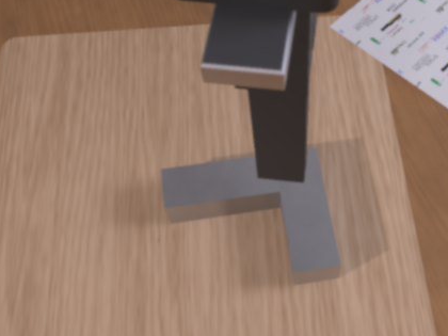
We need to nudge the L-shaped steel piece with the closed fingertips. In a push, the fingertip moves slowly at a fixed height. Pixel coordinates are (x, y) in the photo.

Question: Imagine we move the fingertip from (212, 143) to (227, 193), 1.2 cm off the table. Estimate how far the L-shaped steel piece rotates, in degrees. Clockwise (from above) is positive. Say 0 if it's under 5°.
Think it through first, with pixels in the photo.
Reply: In the photo, it goes mostly down.
The center of mass is at (266, 202).
The push's line passes left of the center of mass.
Pushing down, left of the center of mass, turns it counterclockwise.
Answer: -14
